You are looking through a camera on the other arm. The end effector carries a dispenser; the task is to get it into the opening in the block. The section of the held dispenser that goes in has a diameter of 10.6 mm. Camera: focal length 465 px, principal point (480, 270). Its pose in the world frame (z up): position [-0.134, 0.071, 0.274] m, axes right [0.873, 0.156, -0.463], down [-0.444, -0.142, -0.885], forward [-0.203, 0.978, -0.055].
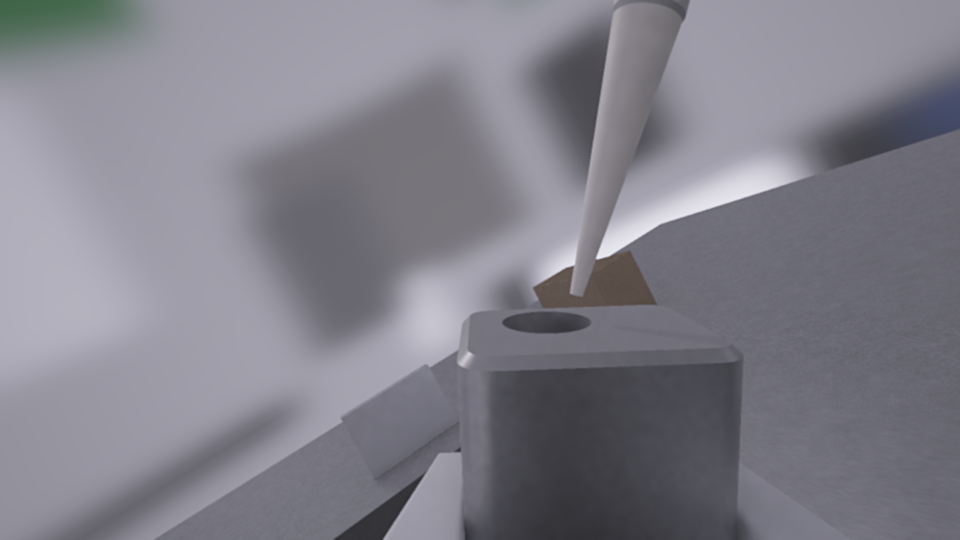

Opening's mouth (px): (546, 321)
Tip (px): (576, 294)
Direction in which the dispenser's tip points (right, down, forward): [-0.23, 0.97, 0.10]
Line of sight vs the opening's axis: 76°
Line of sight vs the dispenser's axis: 84°
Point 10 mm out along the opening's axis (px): (545, 262)
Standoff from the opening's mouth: 4 mm
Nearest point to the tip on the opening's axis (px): (545, 296)
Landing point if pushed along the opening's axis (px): (576, 320)

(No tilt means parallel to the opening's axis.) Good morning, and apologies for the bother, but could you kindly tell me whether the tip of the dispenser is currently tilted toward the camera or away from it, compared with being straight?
Toward

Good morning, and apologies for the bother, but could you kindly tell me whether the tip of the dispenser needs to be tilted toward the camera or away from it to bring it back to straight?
Away

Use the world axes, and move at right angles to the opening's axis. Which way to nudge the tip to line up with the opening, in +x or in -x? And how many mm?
-x, 5 mm

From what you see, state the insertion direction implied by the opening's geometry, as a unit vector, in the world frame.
[-0.43, 0.00, -0.90]

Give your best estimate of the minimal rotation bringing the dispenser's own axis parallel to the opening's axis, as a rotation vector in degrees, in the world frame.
[4, -15, -2]

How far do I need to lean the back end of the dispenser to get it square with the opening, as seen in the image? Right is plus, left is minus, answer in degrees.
-15°
